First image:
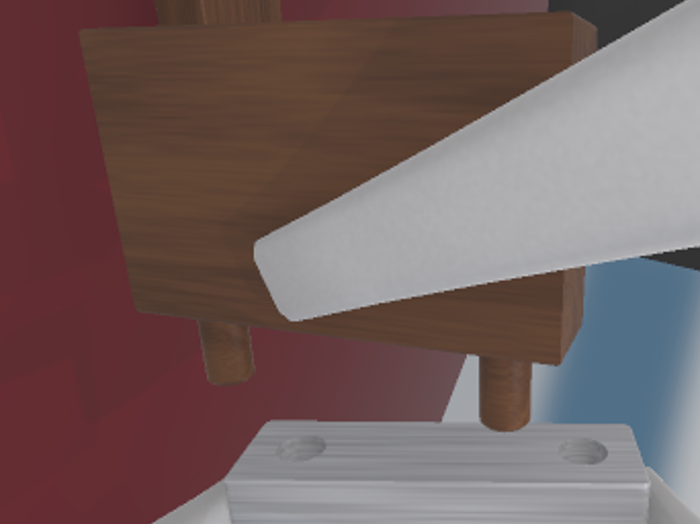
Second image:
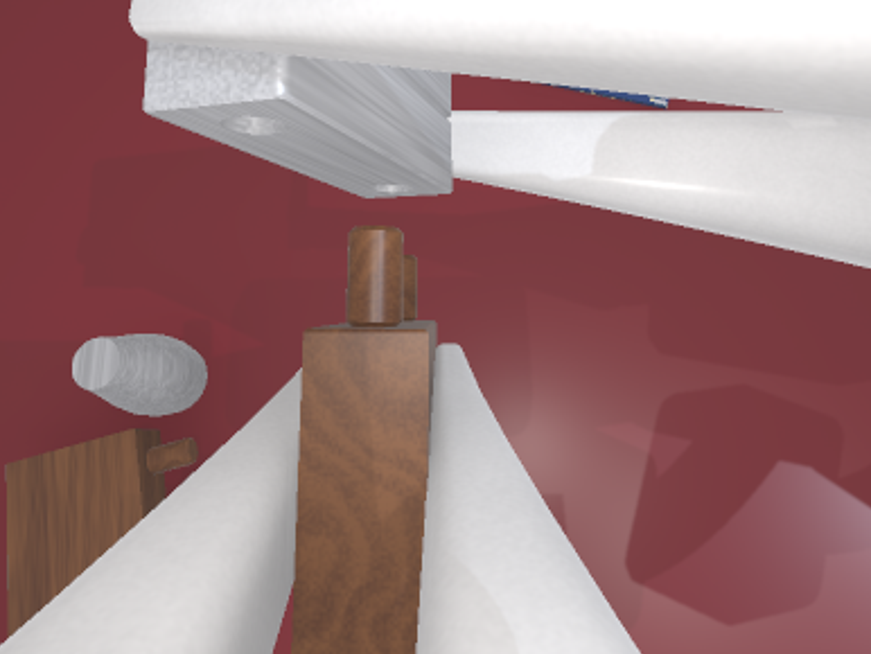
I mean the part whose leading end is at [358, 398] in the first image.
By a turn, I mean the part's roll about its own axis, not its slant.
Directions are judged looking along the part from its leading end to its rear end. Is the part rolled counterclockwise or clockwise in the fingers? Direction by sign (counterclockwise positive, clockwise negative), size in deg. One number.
1.0

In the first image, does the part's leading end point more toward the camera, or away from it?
away

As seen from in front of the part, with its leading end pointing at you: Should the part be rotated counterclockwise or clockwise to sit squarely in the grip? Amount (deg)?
1.0 degrees clockwise

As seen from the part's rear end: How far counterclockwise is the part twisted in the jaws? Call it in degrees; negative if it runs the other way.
-1.0
